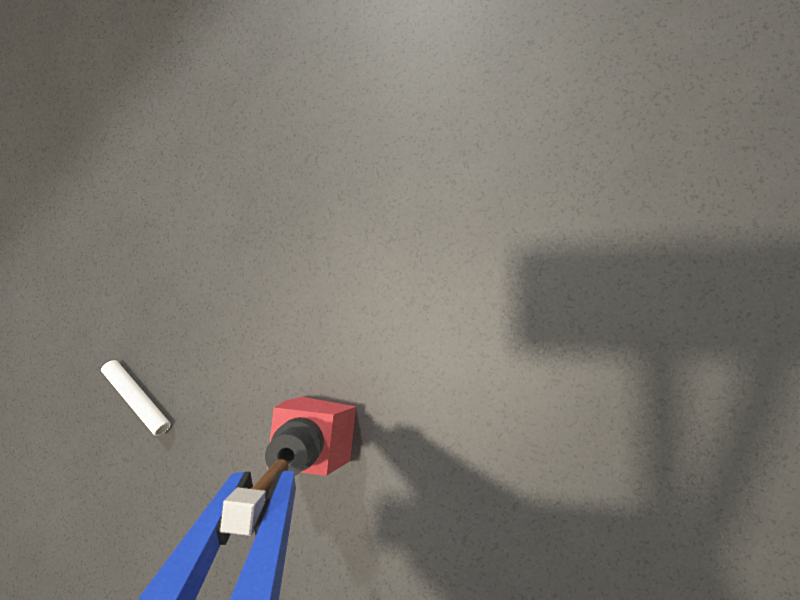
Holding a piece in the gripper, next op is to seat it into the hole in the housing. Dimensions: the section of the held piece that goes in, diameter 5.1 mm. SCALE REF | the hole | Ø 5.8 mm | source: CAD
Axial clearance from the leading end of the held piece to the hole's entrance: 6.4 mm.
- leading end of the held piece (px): (281, 466)
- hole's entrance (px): (286, 456)
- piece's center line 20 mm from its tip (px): (262, 489)
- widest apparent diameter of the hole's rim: 16 px
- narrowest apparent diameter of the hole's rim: 16 px
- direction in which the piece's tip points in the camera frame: [0.03, 0.03, 1.00]
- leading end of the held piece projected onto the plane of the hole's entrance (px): (286, 461)

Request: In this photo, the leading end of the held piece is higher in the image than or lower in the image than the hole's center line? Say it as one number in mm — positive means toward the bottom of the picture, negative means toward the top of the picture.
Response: +2

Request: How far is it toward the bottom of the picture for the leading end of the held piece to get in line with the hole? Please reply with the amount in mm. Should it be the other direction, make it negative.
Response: -2
